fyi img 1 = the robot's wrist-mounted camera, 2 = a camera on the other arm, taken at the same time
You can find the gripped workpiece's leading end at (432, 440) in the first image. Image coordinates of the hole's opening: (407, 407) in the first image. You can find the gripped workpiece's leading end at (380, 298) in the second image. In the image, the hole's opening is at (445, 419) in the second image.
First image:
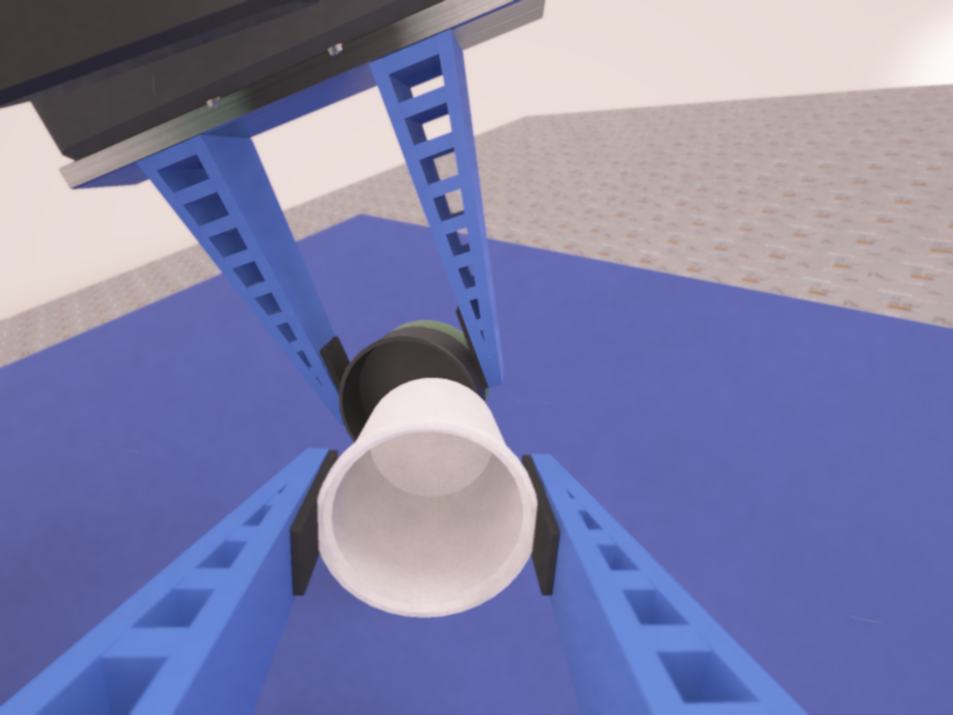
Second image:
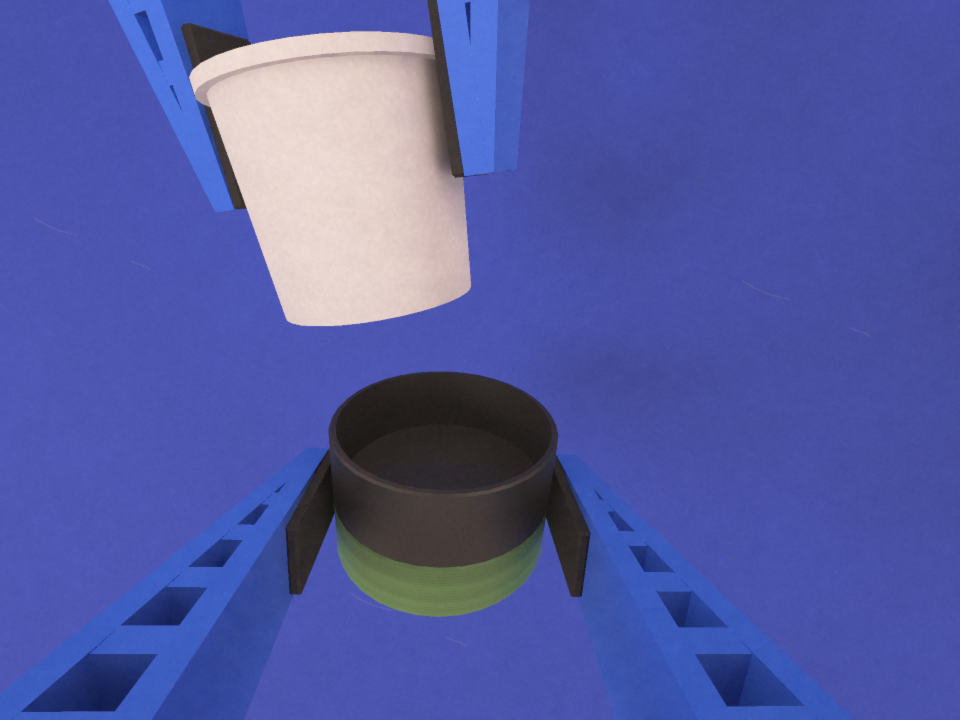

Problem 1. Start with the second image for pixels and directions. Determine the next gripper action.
Swing the gripped workpiece's tail end 11° to the right and 5° toward the viewer, pivoting on its leading end. Shift the gripped workpiece 12.1 mm to the right and 4.2 mm toward the viewer. Then guide it straight in.
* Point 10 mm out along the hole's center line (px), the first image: (397, 420)
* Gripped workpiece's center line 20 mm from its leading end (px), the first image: (430, 481)
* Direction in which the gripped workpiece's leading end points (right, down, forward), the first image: [-0.07, -0.27, 0.96]
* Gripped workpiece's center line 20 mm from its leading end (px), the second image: (356, 179)
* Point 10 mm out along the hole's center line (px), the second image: (447, 373)
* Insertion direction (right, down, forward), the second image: [-0.06, 0.91, 0.41]
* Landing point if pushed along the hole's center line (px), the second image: (383, 409)
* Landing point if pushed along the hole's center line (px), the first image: (449, 407)
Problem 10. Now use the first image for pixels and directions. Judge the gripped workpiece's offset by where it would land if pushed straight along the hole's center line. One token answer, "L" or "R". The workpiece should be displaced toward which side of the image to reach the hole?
L
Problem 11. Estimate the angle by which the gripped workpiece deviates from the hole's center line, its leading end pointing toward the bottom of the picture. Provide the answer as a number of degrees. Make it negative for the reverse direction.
-1
